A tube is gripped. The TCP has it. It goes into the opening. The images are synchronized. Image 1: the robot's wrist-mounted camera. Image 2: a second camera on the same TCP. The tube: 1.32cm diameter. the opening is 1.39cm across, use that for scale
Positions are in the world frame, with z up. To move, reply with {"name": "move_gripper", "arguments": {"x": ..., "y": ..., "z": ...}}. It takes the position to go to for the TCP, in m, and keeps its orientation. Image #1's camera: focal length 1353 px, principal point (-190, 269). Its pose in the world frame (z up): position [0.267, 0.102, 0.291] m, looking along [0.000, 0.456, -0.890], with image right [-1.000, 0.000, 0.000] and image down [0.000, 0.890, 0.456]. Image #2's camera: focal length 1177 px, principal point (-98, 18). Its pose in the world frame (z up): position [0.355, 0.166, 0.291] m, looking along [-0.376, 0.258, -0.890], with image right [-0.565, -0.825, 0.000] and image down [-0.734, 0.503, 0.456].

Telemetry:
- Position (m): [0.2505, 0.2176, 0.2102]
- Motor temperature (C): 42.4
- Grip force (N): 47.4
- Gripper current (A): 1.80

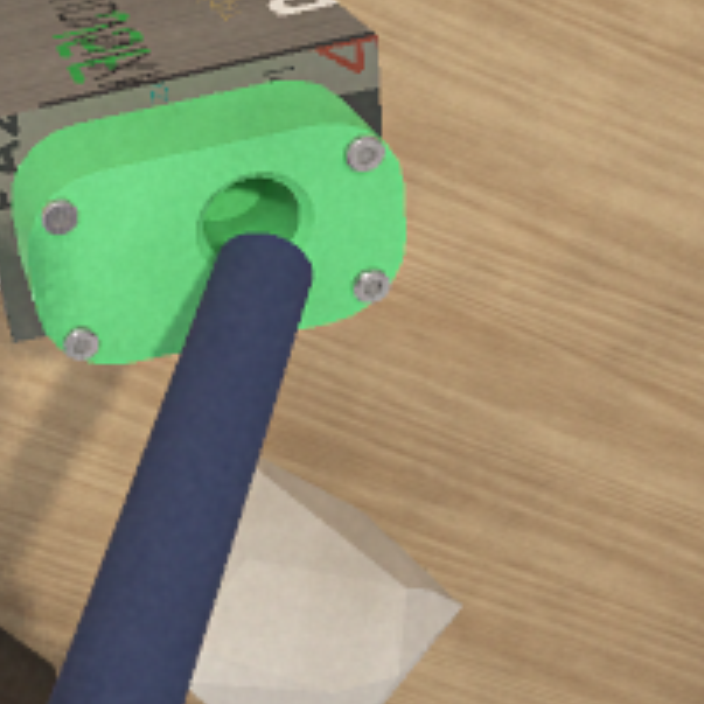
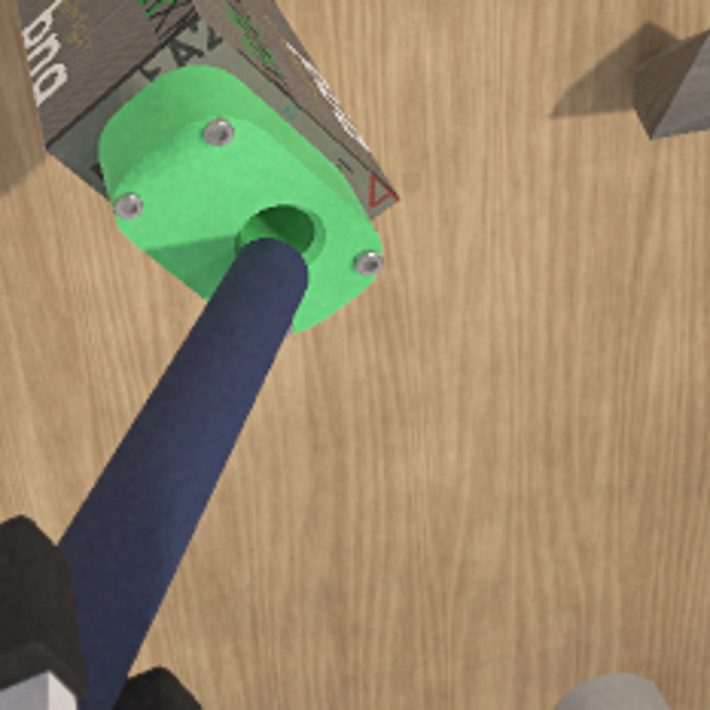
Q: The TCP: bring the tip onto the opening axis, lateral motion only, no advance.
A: {"name": "move_gripper", "arguments": {"x": 0.2505, "y": 0.2140, "z": 0.2102}}
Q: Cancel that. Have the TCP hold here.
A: {"name": "move_gripper", "arguments": {"x": 0.2505, "y": 0.2176, "z": 0.2102}}
